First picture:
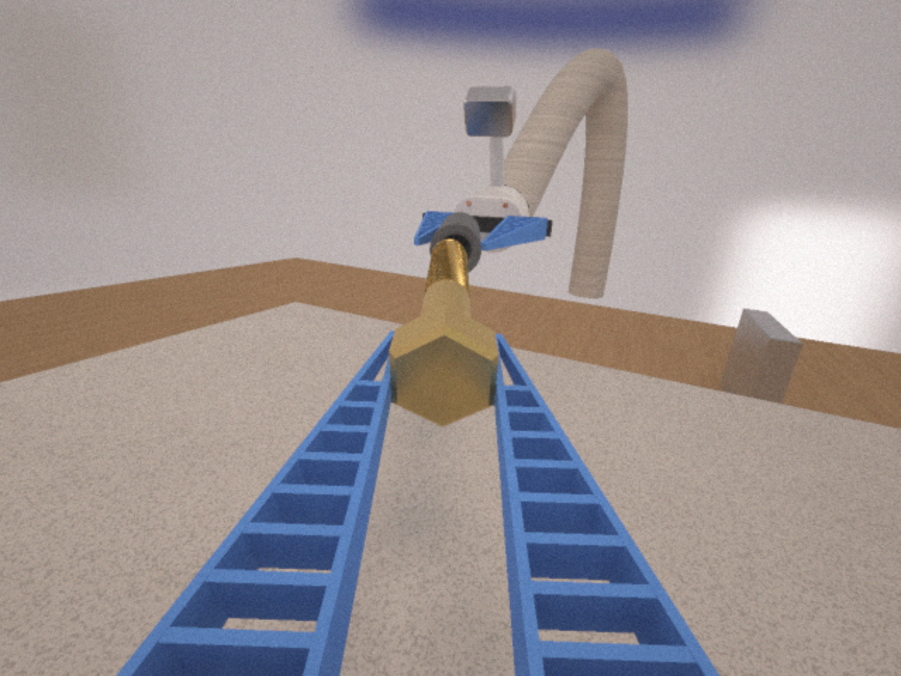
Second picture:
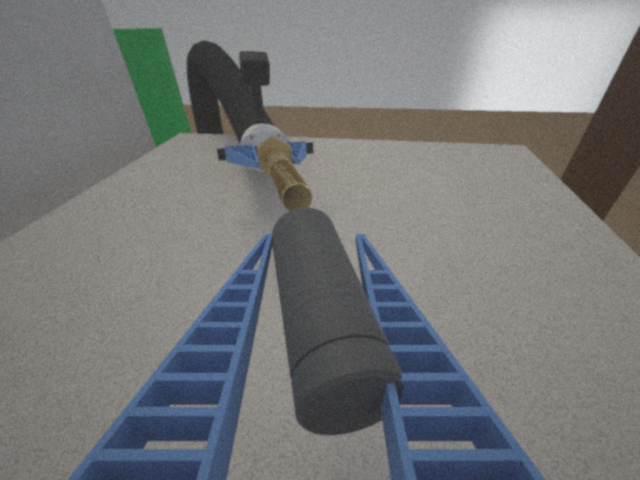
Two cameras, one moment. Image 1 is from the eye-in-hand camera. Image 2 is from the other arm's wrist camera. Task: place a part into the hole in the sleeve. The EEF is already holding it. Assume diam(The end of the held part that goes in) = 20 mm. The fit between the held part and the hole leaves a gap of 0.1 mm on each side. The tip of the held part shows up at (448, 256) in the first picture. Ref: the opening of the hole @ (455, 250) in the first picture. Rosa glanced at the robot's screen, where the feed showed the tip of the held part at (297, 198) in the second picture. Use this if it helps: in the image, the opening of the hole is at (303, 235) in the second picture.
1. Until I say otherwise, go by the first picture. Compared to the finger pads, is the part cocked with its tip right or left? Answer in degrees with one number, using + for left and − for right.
1

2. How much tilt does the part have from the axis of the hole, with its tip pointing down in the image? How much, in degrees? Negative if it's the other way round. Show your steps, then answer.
Tip at (448, 256)
50 mm back along its center line: (447, 289)
If it were straight, that would be at (442, 276)
The difference has a component of 12.4 px down in the image
At about 2.2 px/mm, that's 12.4 / 2.2 = 5.6 mm
Its rear end leans asin(5.6 / 50) = 6° that way, so its tip points up in the image
=> -6

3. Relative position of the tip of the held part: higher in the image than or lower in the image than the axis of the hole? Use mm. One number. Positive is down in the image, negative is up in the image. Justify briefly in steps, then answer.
Tip at (448, 256), hole at (455, 250)
Gap along the axis ≈ 35.7 mm
Pushed straight in, it lands at (452, 246)
Its miss has a component of 4.8 px up in the image
Scale that way ≈ 1.59 px/mm
Offset = 4.8 / 1.59 = 3.0 mm
=> -3.0
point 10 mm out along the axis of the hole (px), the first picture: (454, 253)
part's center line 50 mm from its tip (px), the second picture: (285, 176)
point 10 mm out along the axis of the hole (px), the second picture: (300, 225)
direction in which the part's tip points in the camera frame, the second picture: [0.25, 0.46, -0.85]
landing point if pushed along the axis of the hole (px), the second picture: (307, 229)

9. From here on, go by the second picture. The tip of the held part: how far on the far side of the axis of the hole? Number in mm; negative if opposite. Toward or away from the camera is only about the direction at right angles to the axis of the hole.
-2.3

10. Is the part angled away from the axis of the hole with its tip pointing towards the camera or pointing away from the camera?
towards

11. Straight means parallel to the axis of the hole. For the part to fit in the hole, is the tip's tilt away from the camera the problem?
No
